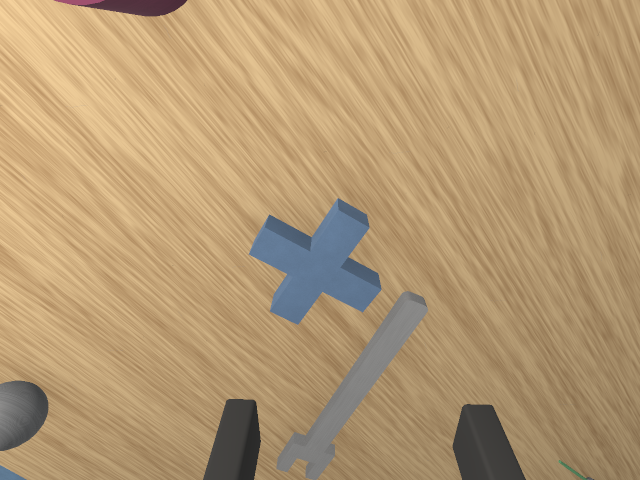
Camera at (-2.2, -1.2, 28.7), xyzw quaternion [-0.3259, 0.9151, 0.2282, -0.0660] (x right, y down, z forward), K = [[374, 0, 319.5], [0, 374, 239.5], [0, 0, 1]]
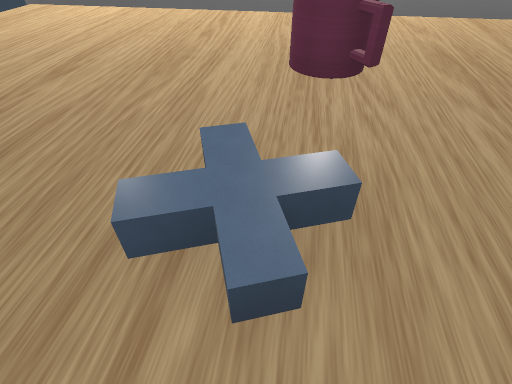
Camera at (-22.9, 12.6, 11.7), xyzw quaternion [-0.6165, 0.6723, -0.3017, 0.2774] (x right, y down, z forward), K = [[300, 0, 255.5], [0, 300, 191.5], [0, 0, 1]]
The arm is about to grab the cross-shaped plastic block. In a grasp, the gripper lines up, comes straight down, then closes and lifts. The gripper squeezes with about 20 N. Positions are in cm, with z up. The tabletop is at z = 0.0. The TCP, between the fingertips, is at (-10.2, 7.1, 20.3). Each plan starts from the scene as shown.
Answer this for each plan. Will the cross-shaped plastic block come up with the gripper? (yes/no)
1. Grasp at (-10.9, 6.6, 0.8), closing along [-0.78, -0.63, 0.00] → no
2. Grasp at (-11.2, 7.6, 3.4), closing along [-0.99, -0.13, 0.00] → no
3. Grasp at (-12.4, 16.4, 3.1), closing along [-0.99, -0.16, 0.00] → no
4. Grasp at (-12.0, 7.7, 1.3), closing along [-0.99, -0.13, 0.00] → yes
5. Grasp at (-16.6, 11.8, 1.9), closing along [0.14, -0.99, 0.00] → yes
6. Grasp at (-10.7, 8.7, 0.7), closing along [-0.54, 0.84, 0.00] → no
